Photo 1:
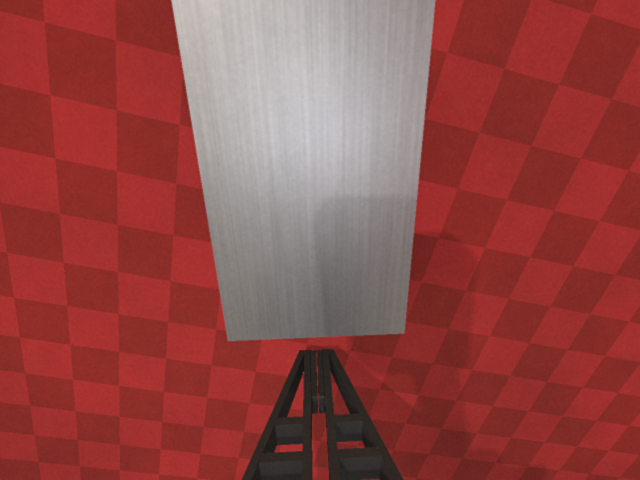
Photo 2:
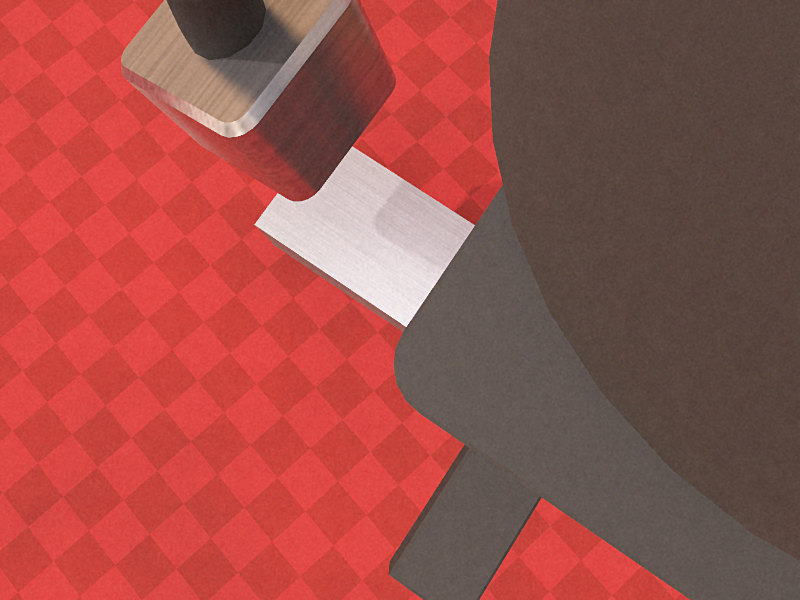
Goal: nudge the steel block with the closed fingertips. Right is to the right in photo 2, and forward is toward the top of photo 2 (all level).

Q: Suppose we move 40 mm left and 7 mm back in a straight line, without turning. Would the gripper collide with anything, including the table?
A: Yes.
